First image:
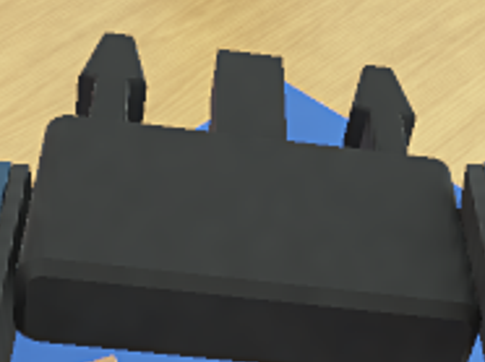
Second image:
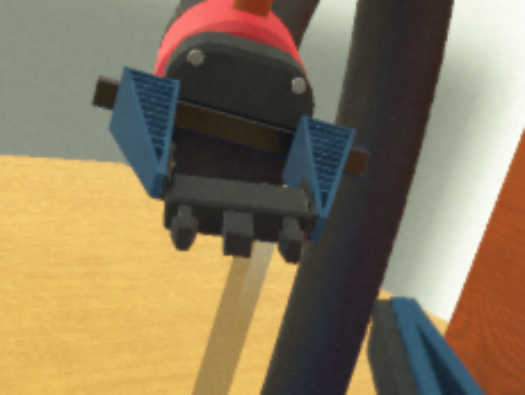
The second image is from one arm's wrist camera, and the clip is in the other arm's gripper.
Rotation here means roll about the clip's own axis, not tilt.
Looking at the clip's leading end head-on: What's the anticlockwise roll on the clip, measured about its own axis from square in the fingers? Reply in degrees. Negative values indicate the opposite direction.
+8

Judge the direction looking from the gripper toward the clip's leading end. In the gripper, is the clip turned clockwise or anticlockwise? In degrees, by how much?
clockwise, 8°
